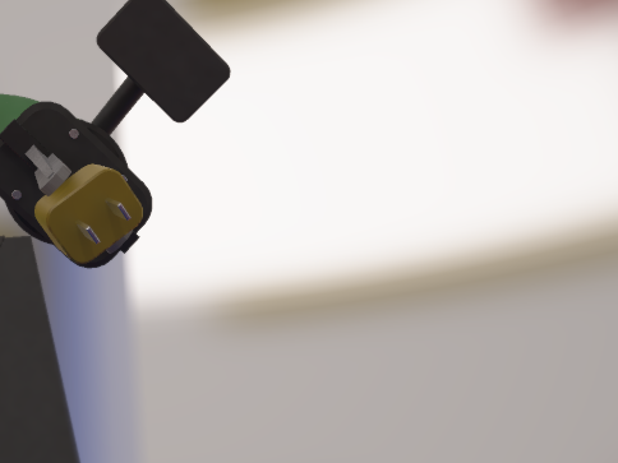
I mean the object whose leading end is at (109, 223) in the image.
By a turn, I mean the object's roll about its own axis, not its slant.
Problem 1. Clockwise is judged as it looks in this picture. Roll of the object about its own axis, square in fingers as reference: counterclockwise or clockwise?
Clockwise
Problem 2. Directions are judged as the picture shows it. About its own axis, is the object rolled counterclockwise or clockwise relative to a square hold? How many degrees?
11° clockwise
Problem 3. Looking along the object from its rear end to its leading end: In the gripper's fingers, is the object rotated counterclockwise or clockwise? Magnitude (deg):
11° counterclockwise
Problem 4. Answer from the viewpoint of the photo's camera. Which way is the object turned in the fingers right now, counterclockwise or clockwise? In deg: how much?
11° clockwise
